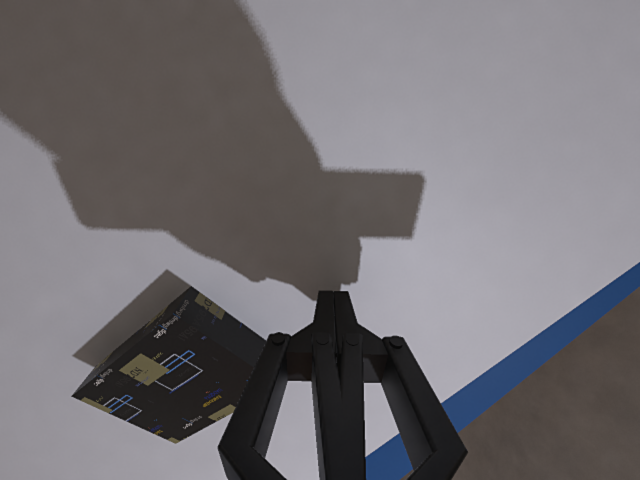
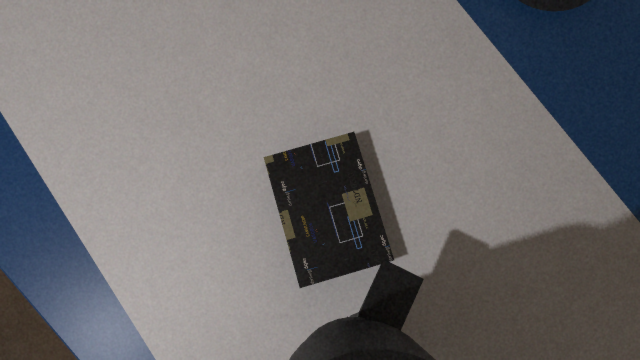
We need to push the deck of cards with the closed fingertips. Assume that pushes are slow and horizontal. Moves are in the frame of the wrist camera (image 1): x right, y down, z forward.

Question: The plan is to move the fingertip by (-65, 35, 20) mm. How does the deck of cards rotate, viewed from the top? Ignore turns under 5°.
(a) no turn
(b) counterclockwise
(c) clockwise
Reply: a

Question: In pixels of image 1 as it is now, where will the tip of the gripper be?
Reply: (206, 361)

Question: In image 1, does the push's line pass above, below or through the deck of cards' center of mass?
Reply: Through it
